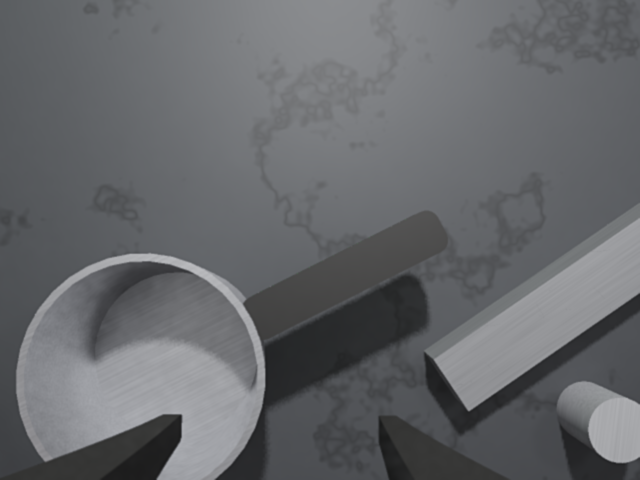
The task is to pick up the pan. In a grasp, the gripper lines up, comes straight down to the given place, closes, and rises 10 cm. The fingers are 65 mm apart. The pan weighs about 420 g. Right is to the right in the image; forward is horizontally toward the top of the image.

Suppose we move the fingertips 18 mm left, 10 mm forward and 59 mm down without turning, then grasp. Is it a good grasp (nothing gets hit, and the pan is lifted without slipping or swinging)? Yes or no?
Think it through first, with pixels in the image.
Open fingertips: [183, 356] and [323, 357]
Their height above the table: 59 mm
Way in: clear.
Between the pads: nothing. They close 3 mm short of it.
Answer: No
